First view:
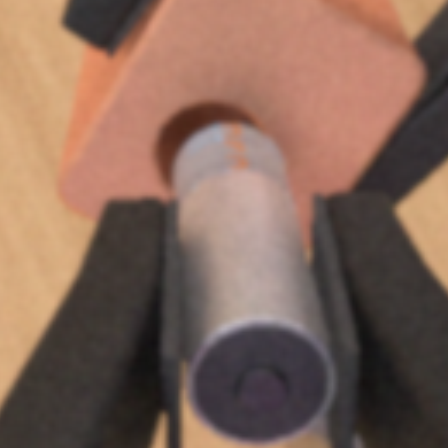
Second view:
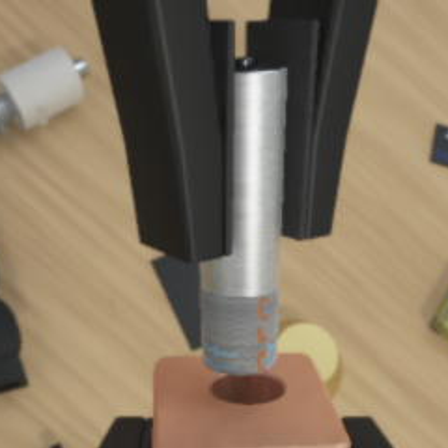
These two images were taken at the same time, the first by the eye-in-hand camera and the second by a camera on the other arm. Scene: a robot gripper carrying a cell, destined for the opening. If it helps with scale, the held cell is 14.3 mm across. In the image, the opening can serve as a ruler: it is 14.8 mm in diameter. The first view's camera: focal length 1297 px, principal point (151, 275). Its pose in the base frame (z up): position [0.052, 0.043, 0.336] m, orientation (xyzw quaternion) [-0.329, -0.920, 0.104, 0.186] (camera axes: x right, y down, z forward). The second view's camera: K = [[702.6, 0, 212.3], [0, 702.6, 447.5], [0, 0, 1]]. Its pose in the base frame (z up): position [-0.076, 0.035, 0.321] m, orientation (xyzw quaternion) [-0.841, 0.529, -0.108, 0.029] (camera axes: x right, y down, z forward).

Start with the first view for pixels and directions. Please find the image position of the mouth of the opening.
(211, 156)
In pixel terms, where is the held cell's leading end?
(229, 175)
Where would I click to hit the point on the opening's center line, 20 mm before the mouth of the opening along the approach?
(214, 223)
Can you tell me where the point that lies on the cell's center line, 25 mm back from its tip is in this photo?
(242, 264)
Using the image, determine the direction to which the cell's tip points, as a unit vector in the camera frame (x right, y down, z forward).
[-0.01, -0.46, 0.89]
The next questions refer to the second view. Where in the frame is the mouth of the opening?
(247, 386)
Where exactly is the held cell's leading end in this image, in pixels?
(239, 360)
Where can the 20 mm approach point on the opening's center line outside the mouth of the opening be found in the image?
(249, 288)
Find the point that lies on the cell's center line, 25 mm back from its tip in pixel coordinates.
(240, 229)
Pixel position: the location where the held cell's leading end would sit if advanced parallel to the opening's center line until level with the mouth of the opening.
(238, 389)
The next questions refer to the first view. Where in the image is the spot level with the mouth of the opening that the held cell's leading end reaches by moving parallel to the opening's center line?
(227, 156)
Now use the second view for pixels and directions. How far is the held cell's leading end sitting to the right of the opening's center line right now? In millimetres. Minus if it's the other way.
-1.6
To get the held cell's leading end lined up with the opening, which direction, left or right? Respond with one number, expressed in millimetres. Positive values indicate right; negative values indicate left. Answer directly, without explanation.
1.6
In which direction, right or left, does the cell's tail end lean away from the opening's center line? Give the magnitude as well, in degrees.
1 degree left
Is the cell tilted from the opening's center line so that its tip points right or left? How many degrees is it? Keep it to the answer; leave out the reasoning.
1 degree right
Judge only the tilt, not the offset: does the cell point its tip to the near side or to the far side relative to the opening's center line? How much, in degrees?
2 degrees to the far side
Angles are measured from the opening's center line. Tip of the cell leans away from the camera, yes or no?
Yes
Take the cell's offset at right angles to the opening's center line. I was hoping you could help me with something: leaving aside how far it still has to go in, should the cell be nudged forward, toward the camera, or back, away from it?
back
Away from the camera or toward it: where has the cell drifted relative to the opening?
Toward it
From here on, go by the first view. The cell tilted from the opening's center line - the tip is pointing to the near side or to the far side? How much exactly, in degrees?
1 degree to the far side
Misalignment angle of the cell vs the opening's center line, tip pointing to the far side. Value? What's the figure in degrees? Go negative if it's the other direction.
1
